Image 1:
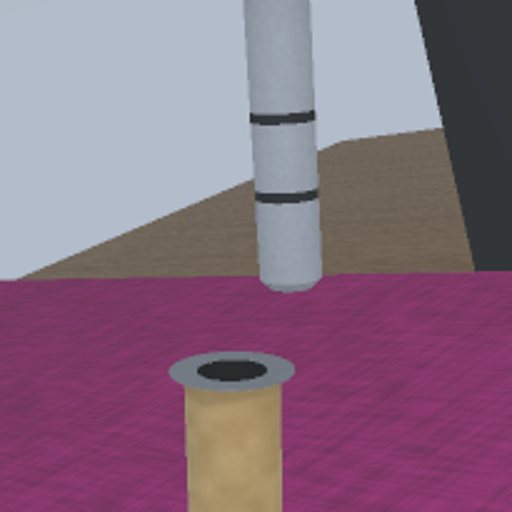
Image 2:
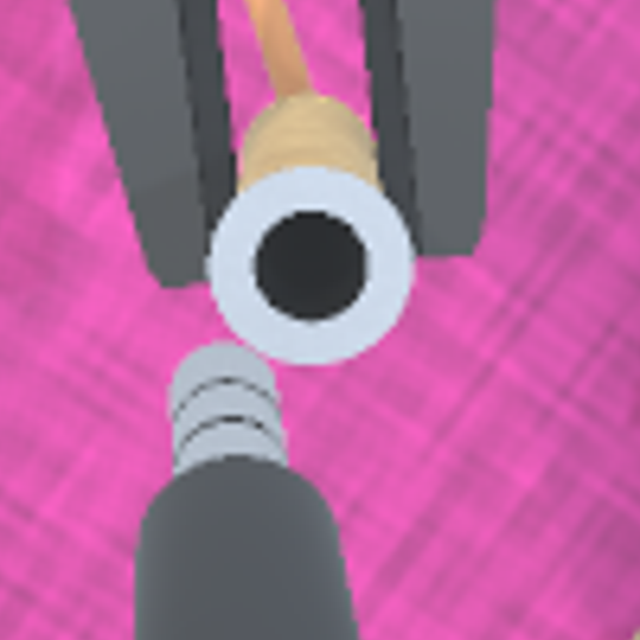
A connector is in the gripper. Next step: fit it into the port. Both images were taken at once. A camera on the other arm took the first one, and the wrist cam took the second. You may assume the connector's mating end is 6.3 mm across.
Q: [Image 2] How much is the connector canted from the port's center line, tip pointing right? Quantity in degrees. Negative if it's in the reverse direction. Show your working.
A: Tip at (223, 389)
30 mm back along its center line: (238, 553)
If it were straight, that would be at (210, 553)
The difference has a component of 28.3 px right
At about 19.86 px/mm, that's 28.3 / 19.86 = 1.4 mm
Its back end leans asin(1.4 / 30) = 3° that way, so its tip points left
=> -3
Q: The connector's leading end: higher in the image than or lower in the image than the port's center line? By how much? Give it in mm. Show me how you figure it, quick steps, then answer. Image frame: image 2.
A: Tip at (223, 389), port at (311, 266)
Gap along the axis ≈ 7.3 mm
Pushed straight in, it lands at (225, 356)
Its miss has a component of 89.7 px down in the image
Scale that way ≈ 15.61 px/mm
Offset = 89.7 / 15.61 = 5.7 mm
=> lower, 5.7 mm
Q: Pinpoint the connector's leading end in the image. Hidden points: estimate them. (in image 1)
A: (291, 286)
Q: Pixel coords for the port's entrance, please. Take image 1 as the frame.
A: (232, 370)
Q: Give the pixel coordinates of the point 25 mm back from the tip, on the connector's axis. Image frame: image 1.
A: (278, 29)
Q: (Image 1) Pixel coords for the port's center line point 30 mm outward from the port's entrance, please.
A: (225, 58)
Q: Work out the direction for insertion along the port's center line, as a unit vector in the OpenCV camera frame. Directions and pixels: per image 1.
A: [0.00, 0.94, 0.34]
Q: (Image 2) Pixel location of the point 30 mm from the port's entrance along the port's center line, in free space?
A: (314, 402)
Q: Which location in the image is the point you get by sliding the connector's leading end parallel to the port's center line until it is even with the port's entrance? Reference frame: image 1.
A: (291, 354)
